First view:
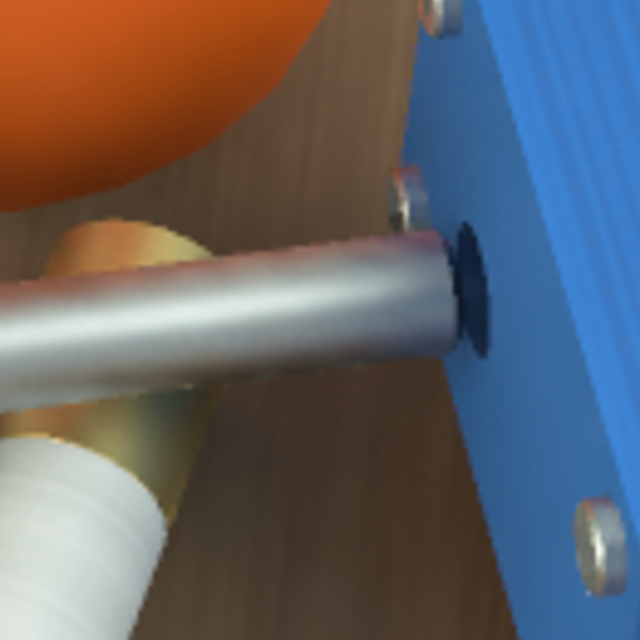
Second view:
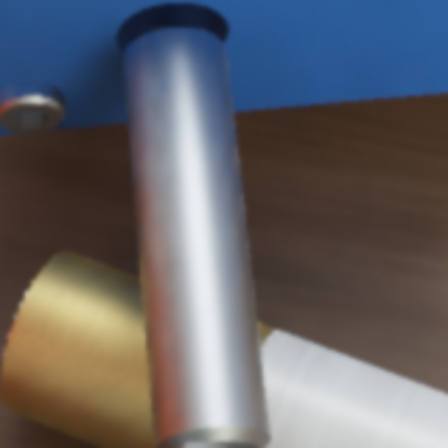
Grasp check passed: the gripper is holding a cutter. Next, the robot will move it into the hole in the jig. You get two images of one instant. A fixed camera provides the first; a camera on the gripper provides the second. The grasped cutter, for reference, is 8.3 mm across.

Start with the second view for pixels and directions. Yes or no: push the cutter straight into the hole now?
Yes. It's lined up and straight, so push it straight in.
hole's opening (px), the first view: (473, 290)
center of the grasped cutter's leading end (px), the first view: (452, 290)
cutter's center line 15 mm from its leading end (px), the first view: (231, 318)
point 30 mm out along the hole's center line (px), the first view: (27, 347)
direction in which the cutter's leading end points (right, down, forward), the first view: [0.98, -0.10, 0.18]
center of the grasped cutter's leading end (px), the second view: (173, 47)
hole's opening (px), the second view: (172, 34)
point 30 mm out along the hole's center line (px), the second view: (207, 384)
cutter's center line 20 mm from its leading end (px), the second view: (195, 274)
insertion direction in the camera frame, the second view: [-0.11, -0.93, 0.36]
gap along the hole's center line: 1 mm
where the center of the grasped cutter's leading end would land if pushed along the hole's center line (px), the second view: (172, 32)
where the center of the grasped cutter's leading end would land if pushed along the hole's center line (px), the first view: (473, 287)
